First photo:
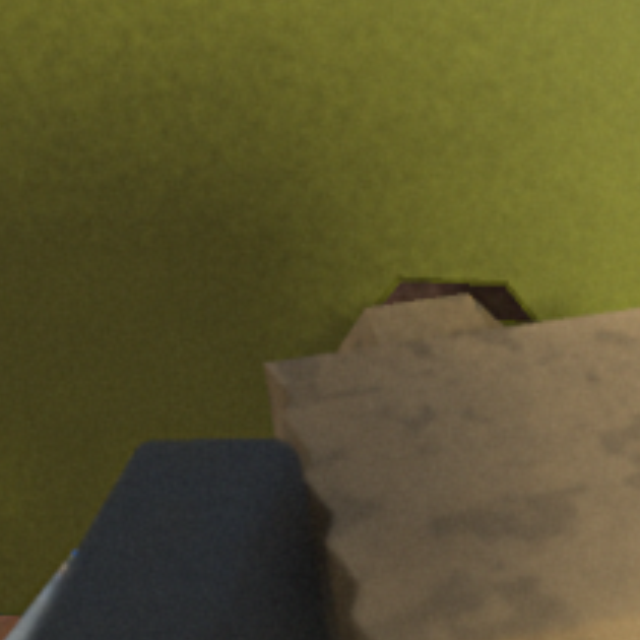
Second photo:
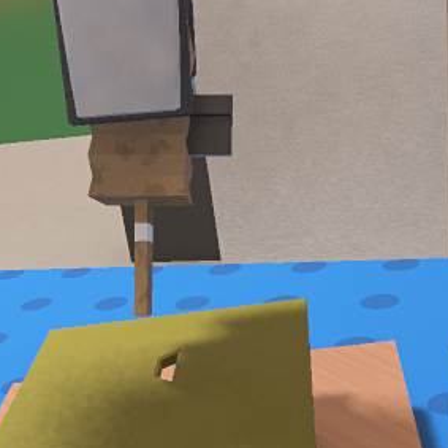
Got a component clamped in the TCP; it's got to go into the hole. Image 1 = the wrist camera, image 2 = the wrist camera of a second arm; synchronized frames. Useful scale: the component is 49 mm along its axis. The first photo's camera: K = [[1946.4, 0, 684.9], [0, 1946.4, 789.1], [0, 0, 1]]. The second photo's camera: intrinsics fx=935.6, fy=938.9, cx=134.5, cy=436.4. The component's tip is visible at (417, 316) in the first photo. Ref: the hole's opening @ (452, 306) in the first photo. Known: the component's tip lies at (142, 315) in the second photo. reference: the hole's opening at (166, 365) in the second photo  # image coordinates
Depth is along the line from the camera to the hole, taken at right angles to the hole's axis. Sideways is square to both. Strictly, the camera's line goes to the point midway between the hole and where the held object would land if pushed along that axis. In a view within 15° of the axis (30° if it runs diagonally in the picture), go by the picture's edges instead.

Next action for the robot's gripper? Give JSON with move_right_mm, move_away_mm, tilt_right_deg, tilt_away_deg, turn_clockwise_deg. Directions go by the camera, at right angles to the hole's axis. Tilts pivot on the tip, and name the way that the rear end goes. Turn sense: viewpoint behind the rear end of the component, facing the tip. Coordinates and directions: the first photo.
{"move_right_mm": 1.8, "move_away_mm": 1.8, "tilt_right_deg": -21, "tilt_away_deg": 2, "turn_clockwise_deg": 4}
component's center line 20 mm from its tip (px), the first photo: (490, 460)
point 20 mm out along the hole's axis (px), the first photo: (411, 399)
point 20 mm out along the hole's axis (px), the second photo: (146, 261)
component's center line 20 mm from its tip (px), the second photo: (143, 199)
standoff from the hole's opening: 10.5 mm
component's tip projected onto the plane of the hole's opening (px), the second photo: (153, 368)
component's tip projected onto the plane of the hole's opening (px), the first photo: (439, 273)
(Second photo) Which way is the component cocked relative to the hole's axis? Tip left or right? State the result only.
left
